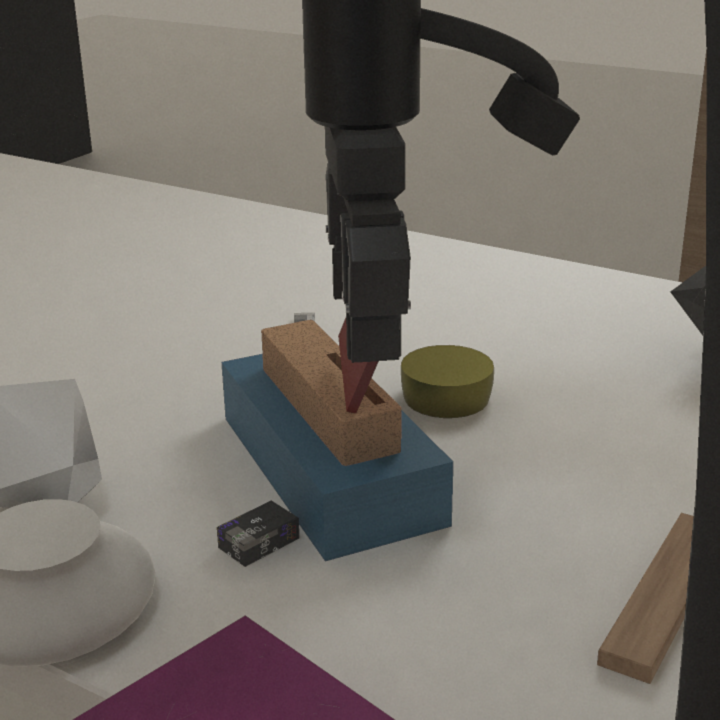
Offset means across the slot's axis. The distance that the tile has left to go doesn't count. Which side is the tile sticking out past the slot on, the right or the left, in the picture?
left
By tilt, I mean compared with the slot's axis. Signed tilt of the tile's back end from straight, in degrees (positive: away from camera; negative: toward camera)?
-10°
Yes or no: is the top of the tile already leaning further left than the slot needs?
no
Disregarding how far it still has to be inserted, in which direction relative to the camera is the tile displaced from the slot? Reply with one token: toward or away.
toward
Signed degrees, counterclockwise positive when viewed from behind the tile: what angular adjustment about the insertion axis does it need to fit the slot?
+18
